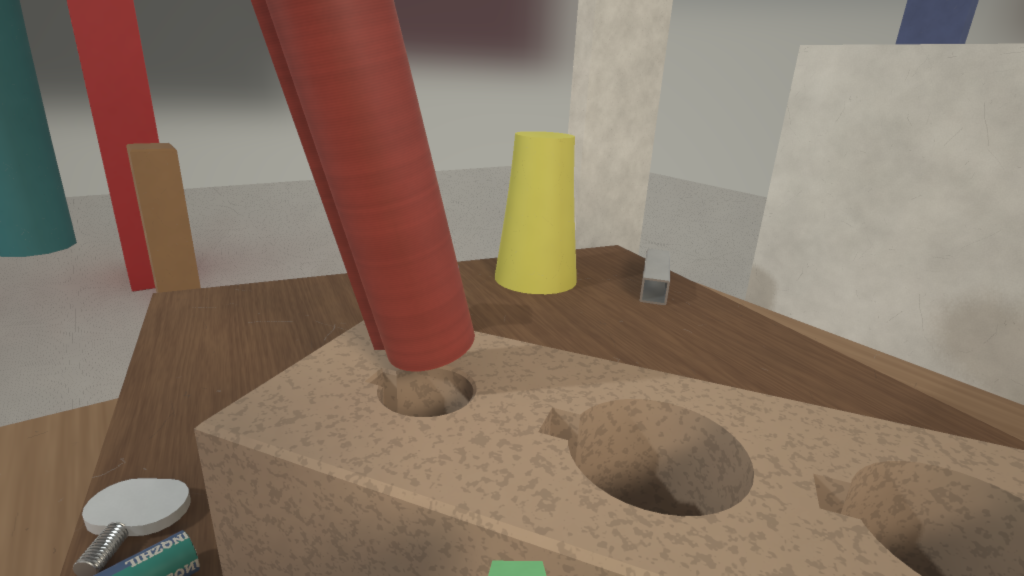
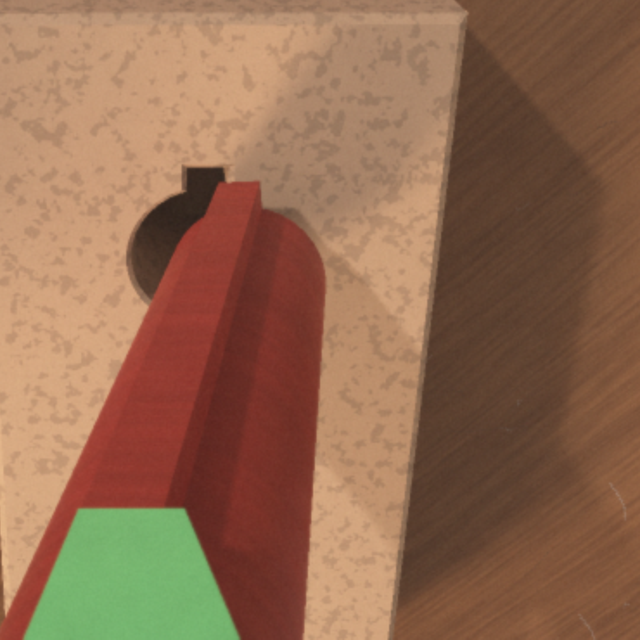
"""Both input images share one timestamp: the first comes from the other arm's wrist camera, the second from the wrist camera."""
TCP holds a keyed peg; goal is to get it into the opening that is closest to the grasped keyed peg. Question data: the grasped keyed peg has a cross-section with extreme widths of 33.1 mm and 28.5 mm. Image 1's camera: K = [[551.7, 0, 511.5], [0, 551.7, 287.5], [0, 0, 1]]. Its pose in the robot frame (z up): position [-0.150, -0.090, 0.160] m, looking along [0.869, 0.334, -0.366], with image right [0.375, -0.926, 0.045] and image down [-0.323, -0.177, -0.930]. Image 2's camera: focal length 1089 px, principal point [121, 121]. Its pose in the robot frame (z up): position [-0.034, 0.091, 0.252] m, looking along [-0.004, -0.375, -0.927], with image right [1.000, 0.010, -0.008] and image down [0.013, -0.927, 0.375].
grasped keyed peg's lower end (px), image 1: [431, 343]
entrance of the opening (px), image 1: [427, 388]
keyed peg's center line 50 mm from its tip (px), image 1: [388, 196]
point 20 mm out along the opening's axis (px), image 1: [426, 331]
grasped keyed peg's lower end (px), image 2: [247, 280]
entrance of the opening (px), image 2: [205, 258]
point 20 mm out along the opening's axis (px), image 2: [212, 313]
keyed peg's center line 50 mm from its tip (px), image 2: [214, 410]
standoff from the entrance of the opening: 12.3 mm
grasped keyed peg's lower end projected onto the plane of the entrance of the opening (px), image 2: [240, 248]
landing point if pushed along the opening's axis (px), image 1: [431, 376]
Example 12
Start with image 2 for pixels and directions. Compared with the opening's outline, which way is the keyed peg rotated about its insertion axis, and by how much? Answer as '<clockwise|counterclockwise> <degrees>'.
counterclockwise 6
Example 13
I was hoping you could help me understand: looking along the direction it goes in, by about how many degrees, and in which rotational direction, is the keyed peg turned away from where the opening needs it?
6° counterclockwise
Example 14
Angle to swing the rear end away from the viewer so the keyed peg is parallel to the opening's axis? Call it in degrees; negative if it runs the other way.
+11
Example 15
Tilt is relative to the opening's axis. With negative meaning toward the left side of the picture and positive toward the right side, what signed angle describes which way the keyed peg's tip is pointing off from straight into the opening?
+10°
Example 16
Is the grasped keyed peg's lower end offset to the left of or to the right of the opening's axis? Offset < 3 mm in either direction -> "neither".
right
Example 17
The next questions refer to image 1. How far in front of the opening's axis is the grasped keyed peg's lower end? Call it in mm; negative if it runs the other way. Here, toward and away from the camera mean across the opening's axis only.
-7.0
